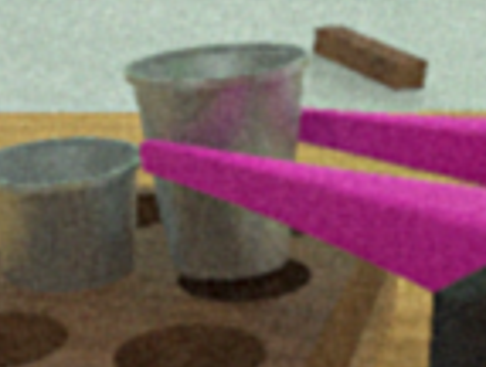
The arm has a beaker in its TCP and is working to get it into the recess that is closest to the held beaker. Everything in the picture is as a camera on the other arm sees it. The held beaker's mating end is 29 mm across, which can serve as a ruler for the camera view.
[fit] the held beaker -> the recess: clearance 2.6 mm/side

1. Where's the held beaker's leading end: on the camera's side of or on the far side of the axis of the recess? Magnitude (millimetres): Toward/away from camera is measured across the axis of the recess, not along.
Hard to tell from this view: somewhere between 5 mm to the camera's side and 5 mm to the far side. A closer look or another angle would help.
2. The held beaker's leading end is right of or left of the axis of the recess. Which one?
left
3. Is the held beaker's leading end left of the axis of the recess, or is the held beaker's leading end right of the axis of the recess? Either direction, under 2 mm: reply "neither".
left
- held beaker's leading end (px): x=229, y=259
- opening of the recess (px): x=244, y=276
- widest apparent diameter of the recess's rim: 135 px
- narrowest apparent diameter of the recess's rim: 49 px
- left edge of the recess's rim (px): x=176, y=279
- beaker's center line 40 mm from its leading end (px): x=218, y=91
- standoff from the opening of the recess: 4 mm
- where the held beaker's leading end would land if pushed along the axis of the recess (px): x=230, y=275
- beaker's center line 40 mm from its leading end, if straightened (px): x=223, y=92
